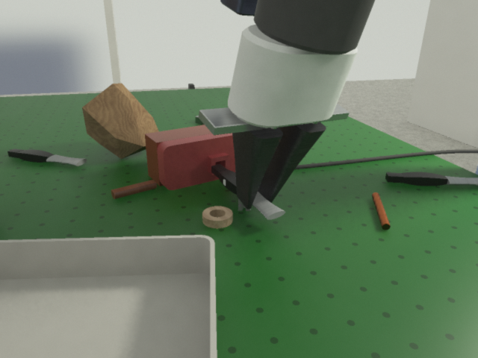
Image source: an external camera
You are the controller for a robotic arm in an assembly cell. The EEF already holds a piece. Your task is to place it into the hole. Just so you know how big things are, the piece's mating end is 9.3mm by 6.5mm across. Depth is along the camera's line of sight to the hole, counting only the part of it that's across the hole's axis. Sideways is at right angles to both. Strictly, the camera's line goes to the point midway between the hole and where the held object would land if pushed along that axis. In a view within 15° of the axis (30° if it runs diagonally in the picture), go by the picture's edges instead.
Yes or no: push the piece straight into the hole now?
No. Swing the piece's rear end 3° up in the image and 2° closer to the camera, pivoting on its tip. Turn it 2° clockwise, as seen from its rear end. Move the piece 0.49 cm up in the image and 0.56 cm farther from the camera. Then guide it straight in.

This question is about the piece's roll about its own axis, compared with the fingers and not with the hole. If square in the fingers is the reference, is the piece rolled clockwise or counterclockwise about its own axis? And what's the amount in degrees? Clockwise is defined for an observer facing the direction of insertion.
Unclear from this view: probably between 7° clockwise and 22° counterclockwise. I'd look again from closer, or from another side.

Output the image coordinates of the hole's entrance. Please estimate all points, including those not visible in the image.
(220, 164)

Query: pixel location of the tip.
(215, 167)

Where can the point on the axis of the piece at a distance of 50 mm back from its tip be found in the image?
(244, 190)

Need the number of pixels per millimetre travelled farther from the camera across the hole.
0.9

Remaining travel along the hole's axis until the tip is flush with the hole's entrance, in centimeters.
0.37 cm

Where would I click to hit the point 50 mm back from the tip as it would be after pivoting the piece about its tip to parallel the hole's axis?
(245, 187)

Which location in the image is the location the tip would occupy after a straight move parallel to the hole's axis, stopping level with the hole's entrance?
(213, 166)
